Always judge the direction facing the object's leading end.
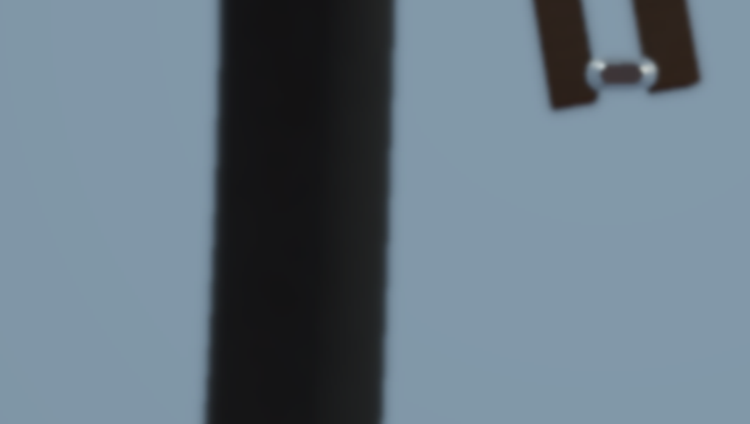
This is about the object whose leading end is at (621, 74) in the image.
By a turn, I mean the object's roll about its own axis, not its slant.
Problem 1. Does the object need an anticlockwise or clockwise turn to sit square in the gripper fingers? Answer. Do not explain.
Anticlockwise
